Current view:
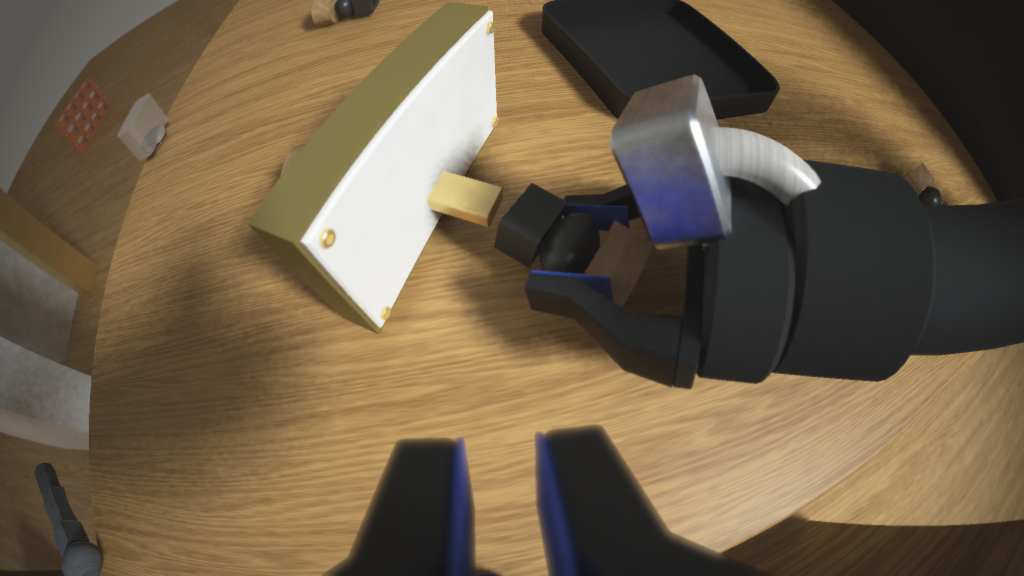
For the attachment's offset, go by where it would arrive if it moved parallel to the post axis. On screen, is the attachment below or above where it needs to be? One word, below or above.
below
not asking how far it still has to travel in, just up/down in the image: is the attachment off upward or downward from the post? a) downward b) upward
a
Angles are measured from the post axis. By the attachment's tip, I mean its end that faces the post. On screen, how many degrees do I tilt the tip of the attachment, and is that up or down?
12°, down
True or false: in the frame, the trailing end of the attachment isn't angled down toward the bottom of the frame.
False
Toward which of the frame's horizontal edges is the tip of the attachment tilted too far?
Toward the top edge
